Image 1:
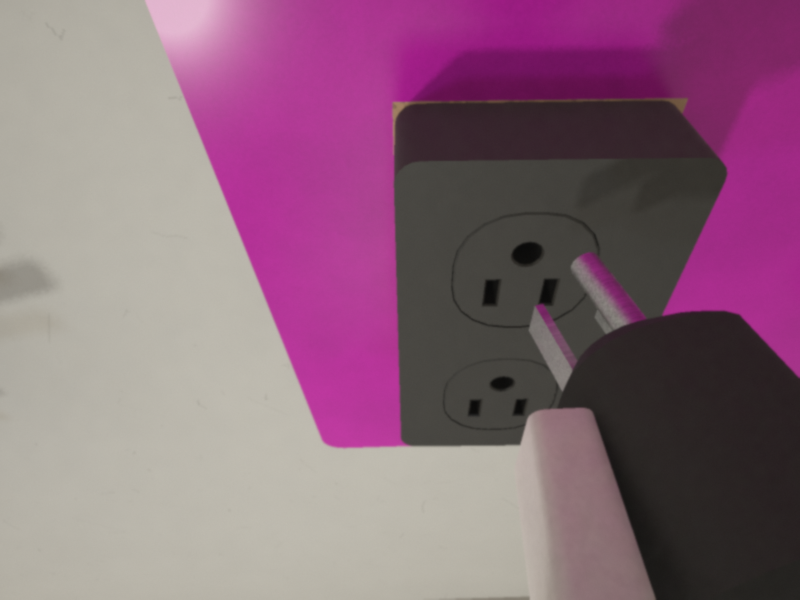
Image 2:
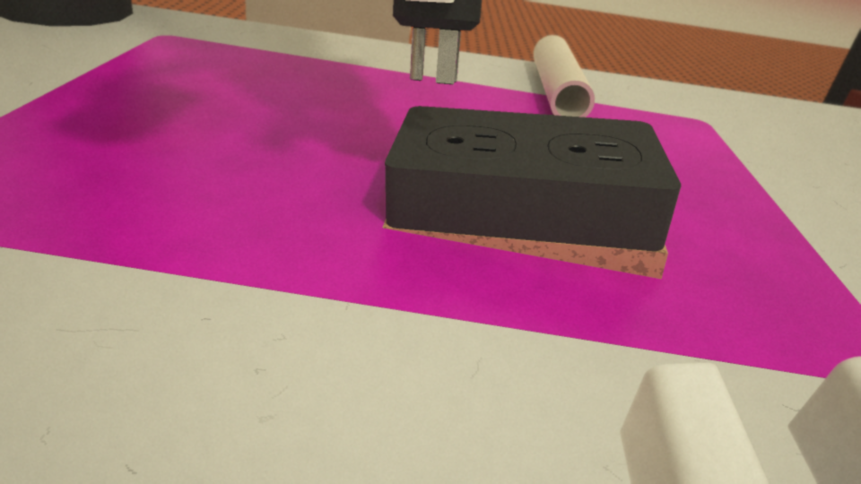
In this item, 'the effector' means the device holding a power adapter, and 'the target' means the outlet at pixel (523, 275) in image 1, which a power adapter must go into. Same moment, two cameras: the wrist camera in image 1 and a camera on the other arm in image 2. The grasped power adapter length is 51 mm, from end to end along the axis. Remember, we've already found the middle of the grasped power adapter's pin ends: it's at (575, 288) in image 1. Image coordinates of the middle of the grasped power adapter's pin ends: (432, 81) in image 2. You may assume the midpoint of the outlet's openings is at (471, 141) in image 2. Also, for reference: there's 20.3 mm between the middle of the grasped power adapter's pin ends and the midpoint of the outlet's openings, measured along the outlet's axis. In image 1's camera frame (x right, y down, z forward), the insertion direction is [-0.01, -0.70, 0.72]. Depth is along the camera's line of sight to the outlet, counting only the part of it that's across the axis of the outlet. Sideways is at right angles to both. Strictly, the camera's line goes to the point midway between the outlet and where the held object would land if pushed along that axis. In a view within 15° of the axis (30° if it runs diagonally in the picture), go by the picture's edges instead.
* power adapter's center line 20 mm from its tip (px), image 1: (640, 383)
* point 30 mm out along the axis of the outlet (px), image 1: (552, 390)
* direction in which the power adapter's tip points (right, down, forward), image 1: [-0.24, -0.69, 0.68]
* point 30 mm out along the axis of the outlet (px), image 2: (476, 59)
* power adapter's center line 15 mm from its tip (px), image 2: (435, 37)
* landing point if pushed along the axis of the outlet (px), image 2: (430, 135)
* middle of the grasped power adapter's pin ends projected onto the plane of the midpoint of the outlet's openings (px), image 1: (550, 217)
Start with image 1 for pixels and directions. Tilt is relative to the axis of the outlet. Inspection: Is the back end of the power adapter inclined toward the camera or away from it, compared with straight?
The back end is inclined 5.9° away from the camera.
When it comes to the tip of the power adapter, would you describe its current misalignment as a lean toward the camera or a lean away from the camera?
Toward
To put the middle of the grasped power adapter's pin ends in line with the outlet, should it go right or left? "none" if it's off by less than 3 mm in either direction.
left
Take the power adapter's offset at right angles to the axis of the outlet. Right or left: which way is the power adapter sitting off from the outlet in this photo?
right
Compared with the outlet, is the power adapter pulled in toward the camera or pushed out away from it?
Pulled in
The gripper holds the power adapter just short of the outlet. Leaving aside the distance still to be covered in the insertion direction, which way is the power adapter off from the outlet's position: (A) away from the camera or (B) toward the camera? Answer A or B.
B
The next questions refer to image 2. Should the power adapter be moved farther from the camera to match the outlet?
No
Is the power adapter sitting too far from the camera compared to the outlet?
Yes
